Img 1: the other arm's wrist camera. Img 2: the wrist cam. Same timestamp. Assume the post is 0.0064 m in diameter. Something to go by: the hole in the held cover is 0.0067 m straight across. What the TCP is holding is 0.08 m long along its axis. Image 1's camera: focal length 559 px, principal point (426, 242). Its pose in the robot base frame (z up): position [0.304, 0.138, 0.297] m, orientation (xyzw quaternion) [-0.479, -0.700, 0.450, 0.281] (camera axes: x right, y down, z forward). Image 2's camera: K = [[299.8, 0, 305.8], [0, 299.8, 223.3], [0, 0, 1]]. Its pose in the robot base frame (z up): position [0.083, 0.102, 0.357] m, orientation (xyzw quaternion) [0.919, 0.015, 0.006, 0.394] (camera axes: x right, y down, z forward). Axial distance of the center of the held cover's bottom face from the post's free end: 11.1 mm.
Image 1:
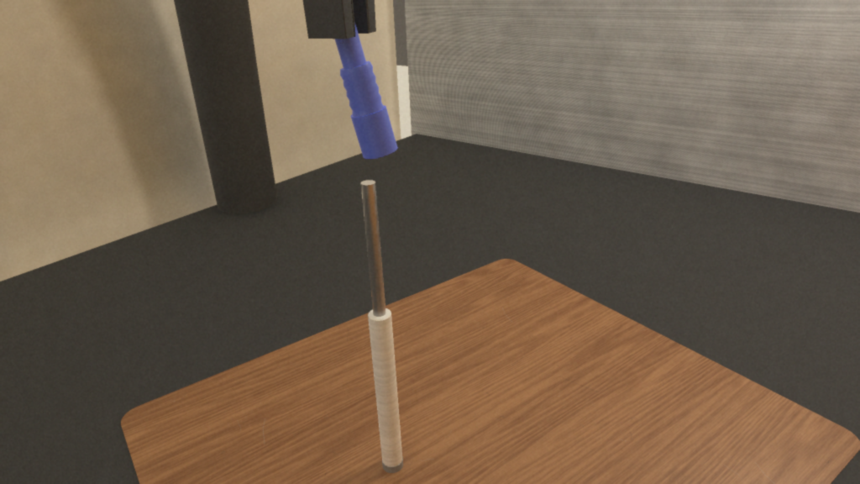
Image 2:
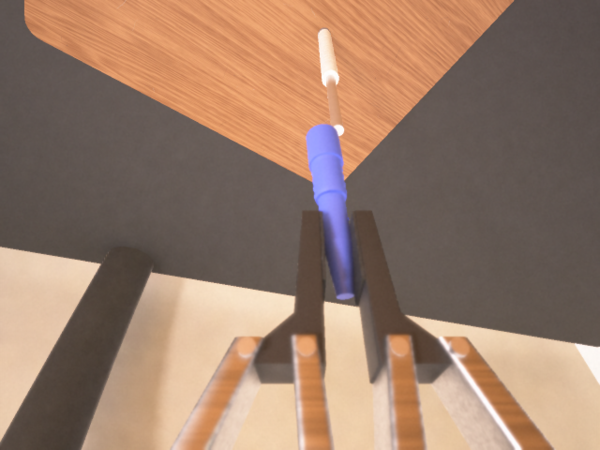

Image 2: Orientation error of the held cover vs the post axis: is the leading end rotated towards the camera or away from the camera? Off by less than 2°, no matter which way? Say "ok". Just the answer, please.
Towards

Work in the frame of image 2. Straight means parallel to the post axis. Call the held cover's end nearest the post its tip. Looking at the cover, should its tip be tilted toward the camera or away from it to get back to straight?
away

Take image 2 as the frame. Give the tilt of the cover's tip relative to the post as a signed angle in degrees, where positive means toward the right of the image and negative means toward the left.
-2°

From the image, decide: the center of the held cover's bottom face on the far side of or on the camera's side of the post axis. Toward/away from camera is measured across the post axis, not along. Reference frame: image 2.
Camera's side

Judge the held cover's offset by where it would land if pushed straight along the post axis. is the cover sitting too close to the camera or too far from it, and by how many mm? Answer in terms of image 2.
too close to the camera, 4 mm
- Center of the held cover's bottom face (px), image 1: (380, 152)
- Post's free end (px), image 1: (368, 182)
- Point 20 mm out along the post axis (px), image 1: (364, 137)
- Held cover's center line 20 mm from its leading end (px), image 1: (367, 108)
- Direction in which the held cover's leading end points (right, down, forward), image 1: [0.24, 0.87, 0.42]
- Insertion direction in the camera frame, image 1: [0.04, 0.90, 0.44]
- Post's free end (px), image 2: (337, 130)
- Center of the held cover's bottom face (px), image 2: (322, 136)
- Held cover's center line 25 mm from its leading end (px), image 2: (327, 175)
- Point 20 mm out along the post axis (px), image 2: (340, 152)
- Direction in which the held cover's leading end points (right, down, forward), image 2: [-0.07, -0.84, 0.54]
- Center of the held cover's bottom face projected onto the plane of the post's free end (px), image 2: (321, 125)
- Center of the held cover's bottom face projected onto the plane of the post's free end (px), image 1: (382, 176)

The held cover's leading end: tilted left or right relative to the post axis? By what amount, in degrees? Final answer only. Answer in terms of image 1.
12° right
